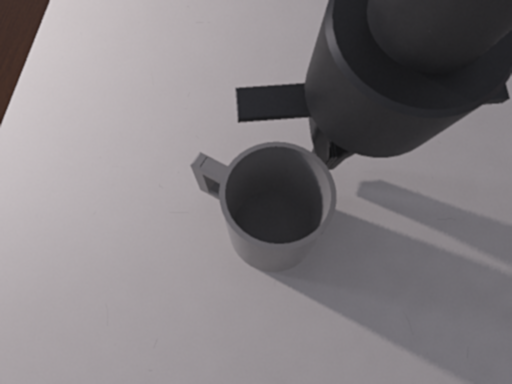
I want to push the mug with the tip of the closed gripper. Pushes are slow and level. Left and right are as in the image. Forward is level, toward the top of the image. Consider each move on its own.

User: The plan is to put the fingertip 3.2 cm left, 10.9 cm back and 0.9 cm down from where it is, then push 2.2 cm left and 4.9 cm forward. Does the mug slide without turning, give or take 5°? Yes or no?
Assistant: No

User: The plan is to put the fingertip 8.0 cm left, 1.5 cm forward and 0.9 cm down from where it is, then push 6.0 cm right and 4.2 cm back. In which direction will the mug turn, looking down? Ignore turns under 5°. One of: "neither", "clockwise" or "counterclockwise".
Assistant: clockwise

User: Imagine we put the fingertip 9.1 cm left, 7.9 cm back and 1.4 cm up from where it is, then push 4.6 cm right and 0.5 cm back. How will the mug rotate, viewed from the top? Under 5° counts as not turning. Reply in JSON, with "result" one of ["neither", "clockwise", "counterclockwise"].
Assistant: {"result": "counterclockwise"}

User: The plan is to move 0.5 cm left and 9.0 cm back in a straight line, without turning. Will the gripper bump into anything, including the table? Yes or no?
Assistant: Yes

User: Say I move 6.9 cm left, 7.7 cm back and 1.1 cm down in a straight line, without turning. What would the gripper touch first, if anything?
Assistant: The mug

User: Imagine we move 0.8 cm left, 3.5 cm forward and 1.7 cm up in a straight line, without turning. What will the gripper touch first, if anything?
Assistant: Nothing

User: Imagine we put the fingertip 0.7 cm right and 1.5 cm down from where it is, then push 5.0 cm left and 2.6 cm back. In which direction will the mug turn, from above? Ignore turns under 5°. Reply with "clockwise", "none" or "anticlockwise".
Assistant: anticlockwise

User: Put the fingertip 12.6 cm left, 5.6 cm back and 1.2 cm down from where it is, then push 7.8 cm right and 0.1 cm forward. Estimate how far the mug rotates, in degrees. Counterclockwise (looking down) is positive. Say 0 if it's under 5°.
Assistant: 42

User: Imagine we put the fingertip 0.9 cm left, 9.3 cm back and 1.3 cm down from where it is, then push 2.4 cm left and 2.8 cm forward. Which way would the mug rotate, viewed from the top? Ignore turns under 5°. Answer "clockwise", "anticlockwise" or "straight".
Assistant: straight

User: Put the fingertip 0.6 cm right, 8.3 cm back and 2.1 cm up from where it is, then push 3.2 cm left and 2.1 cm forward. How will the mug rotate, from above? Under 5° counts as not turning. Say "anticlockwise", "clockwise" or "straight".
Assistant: straight

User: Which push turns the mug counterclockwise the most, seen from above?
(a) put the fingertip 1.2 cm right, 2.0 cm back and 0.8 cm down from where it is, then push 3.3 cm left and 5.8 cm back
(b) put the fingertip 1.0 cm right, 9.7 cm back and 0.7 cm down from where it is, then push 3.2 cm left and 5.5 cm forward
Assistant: (b)
